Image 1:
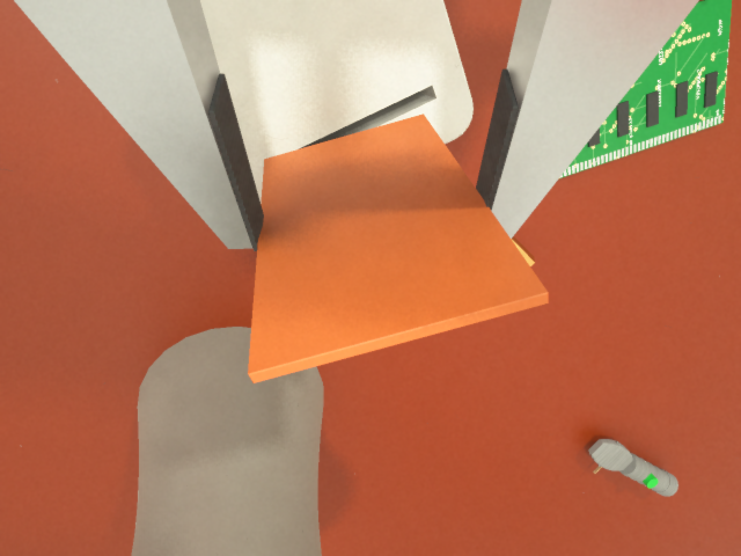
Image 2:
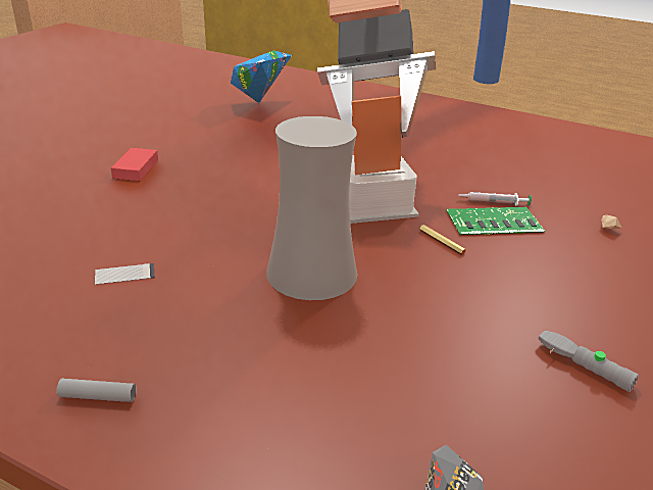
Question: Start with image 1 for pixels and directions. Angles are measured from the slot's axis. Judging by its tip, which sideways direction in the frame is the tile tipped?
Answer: Right
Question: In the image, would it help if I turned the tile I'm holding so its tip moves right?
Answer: No
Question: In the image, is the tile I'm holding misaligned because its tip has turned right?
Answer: Yes
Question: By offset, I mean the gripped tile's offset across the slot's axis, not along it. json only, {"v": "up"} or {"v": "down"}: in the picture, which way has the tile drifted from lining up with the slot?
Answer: {"v": "down"}
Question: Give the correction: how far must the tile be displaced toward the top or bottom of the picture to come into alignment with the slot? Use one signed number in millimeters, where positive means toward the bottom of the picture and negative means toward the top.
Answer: -3 mm
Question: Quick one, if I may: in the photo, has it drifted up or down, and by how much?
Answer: Down, 3 mm
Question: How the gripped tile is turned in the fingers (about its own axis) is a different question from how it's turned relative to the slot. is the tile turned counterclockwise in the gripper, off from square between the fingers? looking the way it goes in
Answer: yes
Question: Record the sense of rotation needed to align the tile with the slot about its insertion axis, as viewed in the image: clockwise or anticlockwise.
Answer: anticlockwise
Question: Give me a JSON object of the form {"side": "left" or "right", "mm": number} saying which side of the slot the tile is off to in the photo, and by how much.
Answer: {"side": "left", "mm": 5}
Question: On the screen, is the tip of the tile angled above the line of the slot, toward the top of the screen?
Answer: Yes
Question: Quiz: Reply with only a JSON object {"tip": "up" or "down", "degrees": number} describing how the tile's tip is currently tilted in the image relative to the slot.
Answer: {"tip": "up", "degrees": 11}
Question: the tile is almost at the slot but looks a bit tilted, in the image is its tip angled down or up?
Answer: its tip is angled up.
